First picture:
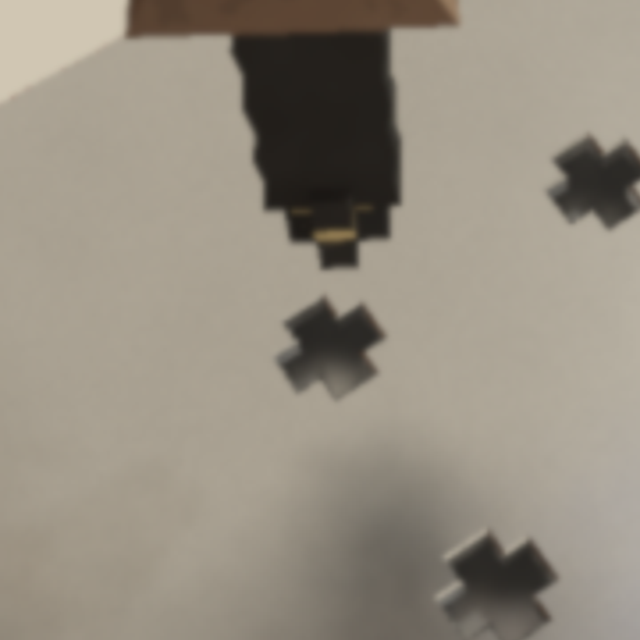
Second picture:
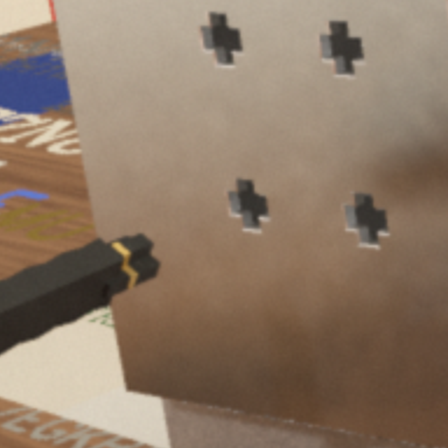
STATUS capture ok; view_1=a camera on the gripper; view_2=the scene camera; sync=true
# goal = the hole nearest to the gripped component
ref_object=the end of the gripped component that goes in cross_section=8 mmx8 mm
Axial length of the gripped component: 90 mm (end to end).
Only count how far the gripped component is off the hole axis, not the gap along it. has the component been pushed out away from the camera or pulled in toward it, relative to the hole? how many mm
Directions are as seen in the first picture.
pulled in toward the camera, 3.5 mm

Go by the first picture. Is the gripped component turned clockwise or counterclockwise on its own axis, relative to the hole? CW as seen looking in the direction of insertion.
Clockwise

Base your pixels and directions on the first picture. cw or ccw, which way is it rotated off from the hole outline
cw

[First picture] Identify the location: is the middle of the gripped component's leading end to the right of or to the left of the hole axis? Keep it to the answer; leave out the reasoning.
Right

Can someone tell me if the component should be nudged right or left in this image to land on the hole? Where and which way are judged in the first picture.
It should be nudged left.

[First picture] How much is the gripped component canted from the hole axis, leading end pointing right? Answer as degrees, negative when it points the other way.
0

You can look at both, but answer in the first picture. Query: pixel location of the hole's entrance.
[329, 345]

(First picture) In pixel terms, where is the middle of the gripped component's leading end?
[340, 225]

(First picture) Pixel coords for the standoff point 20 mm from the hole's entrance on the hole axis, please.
[311, 245]

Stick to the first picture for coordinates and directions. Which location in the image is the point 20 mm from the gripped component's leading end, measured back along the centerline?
[321, 96]

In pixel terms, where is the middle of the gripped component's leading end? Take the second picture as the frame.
[142, 255]

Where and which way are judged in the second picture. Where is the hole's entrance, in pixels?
[247, 205]

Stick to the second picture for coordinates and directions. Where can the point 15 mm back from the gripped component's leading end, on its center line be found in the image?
[73, 285]

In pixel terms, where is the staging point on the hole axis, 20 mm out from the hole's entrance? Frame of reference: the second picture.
[165, 240]

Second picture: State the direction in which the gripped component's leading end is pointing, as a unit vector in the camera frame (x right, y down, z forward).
[0.49, -0.31, 0.81]

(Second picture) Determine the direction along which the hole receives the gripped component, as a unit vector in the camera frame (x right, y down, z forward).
[0.49, -0.31, 0.81]

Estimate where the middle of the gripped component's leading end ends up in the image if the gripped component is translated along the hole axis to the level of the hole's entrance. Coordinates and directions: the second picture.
[264, 202]

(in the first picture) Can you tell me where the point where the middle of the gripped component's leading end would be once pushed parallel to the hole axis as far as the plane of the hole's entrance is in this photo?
[362, 376]
